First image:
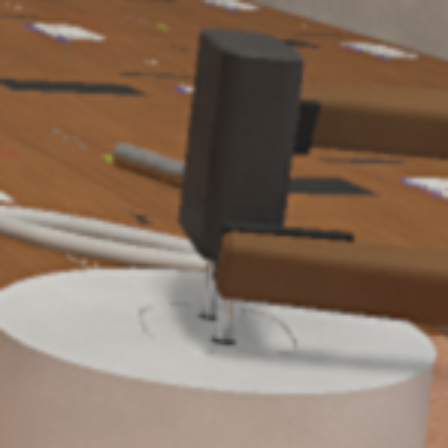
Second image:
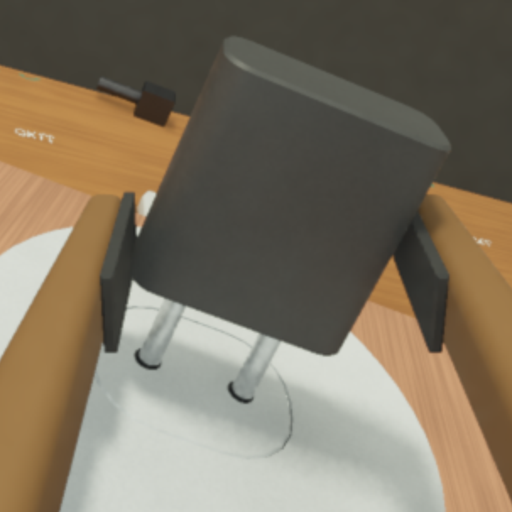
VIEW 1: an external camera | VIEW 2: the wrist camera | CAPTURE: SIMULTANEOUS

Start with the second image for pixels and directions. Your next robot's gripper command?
It's lined up and straight, so push it straight in.
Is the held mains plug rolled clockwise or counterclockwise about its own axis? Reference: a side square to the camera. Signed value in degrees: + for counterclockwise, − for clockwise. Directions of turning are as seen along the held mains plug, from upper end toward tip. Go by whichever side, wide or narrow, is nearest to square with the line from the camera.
+16
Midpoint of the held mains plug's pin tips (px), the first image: (216, 327)
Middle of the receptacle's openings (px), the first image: (216, 328)
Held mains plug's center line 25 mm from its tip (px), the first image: (230, 213)
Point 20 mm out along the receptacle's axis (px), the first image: (227, 237)
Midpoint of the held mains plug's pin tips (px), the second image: (195, 375)
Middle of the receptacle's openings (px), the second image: (194, 375)
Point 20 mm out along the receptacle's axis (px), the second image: (236, 290)
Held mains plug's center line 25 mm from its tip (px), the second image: (248, 268)
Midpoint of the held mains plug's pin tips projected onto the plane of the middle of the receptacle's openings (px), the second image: (195, 376)
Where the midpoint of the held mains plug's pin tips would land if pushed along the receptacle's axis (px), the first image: (216, 328)
